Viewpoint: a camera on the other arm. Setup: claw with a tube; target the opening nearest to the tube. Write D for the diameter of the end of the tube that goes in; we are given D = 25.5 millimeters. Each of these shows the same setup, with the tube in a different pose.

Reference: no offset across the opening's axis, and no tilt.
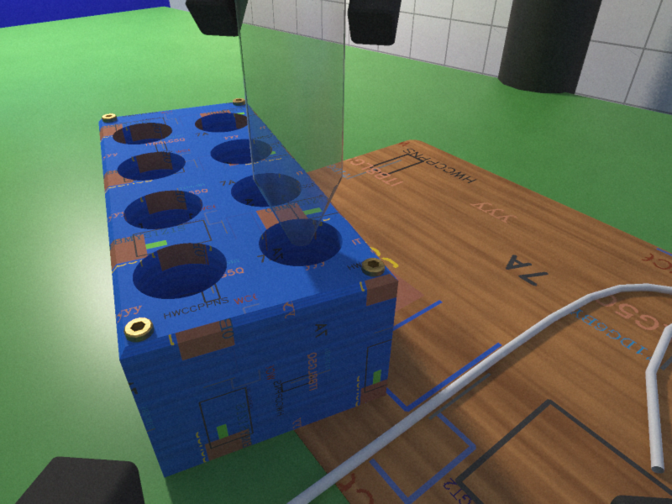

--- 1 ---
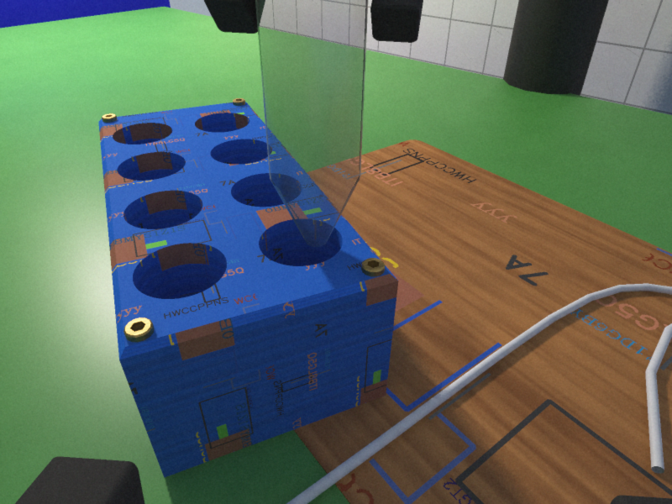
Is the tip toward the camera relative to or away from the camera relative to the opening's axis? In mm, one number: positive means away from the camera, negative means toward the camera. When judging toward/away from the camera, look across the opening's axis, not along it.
-2.4
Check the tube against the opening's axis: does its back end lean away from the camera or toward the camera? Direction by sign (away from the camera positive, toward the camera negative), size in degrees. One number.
0
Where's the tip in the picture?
(316, 241)

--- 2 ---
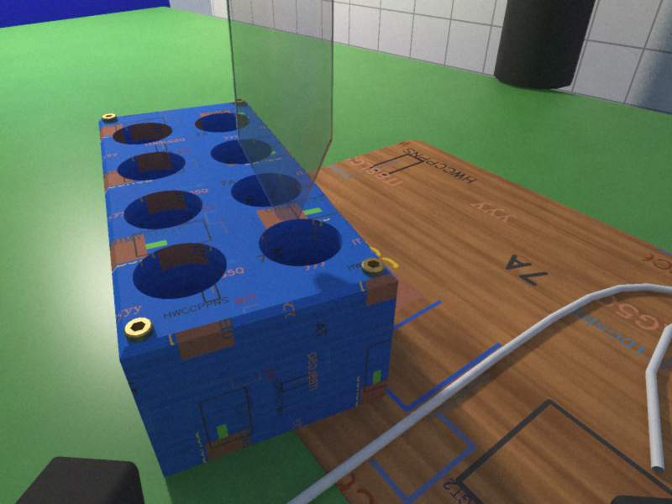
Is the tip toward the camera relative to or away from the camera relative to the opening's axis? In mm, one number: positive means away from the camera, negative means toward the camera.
-3.8
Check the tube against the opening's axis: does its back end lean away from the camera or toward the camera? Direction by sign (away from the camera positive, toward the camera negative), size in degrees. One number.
+9
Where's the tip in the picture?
(288, 216)

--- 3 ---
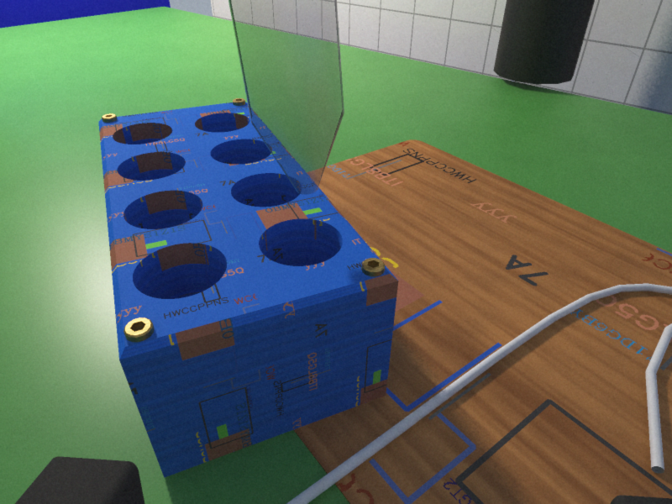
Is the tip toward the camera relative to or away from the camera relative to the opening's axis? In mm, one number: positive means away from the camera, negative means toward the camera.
+3.9
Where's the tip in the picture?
(307, 189)

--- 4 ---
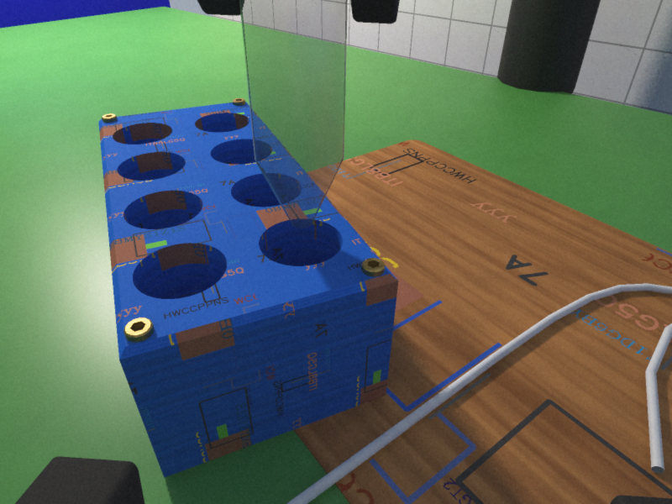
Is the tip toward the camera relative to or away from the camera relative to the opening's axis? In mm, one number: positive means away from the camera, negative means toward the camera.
+3.4
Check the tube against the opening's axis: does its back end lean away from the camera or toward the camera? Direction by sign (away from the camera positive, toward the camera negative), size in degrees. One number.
0
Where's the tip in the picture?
(302, 223)
